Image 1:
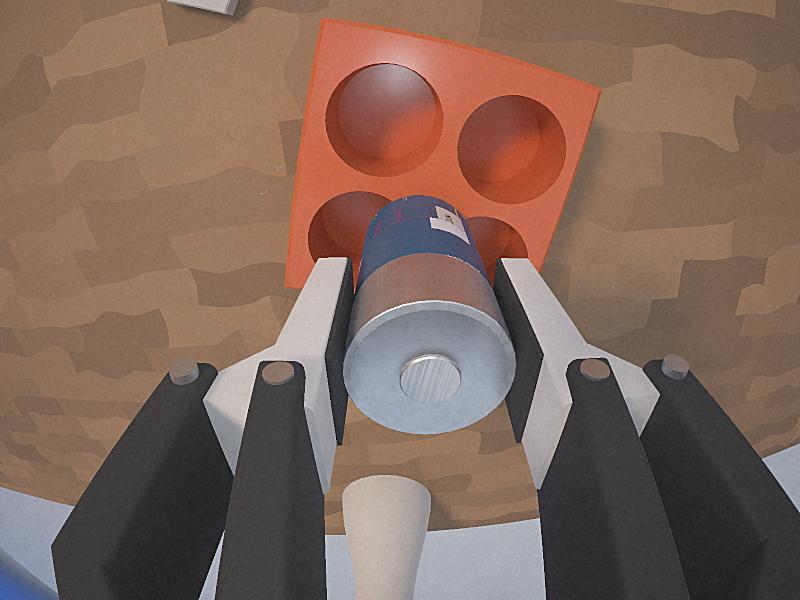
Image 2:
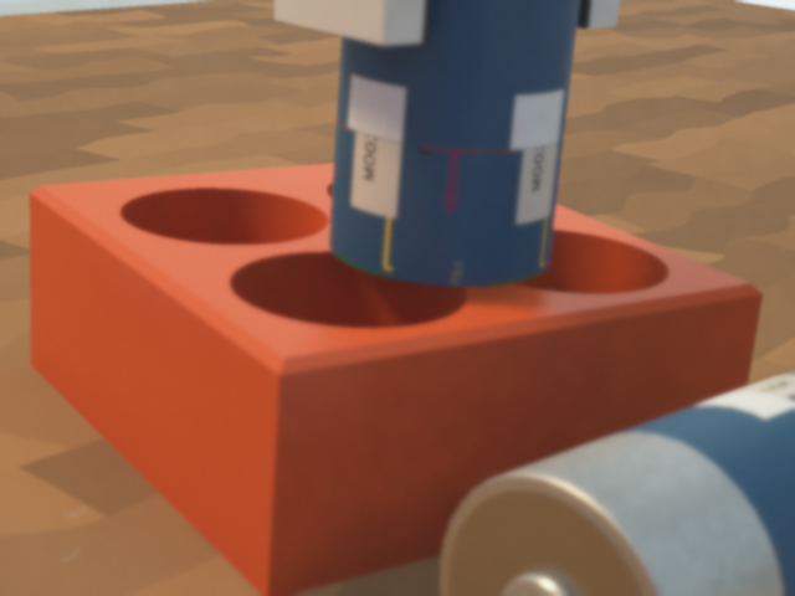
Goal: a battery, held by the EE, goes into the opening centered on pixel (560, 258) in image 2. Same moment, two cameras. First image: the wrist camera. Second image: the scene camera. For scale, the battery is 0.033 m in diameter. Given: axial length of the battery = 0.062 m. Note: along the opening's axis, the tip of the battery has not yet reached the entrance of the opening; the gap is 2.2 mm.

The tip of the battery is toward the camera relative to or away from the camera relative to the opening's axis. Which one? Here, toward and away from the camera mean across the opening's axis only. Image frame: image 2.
Toward
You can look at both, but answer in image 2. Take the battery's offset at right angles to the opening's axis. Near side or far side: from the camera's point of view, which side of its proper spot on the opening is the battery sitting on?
Near side
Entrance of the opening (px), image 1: [478, 265]
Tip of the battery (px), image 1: [418, 245]
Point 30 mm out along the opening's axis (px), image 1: [496, 315]
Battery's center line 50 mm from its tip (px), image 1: [427, 342]
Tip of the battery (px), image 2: [438, 252]
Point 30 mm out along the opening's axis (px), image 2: [582, 66]
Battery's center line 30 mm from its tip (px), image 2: [456, 51]
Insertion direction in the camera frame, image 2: [-0.08, 0.94, 0.32]
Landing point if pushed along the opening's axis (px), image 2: [437, 266]
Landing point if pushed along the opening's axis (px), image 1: [418, 243]
